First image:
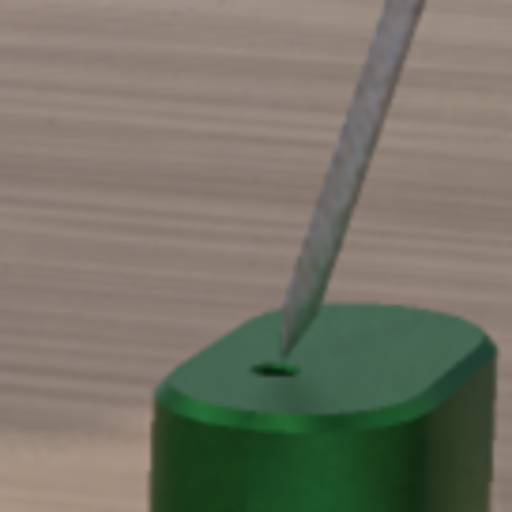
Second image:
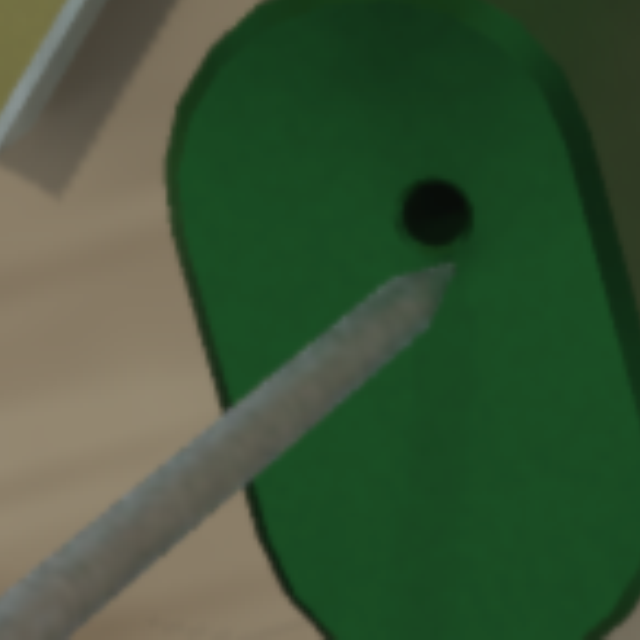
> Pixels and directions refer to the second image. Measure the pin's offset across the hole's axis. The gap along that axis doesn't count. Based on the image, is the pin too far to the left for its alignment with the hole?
No
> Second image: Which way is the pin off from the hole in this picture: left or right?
right
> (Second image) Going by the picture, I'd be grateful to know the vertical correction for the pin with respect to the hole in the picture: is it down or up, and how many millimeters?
Up, 2.1 mm
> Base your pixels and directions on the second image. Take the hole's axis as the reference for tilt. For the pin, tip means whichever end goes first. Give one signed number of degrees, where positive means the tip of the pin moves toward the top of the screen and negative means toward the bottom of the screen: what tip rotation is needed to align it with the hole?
-3
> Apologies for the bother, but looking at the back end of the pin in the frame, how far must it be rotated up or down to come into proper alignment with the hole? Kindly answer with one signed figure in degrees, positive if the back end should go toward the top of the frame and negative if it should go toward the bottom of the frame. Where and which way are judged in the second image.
+3°
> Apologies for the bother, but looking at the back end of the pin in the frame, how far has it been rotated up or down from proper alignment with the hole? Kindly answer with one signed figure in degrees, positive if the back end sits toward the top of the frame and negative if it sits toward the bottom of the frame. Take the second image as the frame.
-3°
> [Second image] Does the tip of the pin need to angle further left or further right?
Further left
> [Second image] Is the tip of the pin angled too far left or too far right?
Too far right
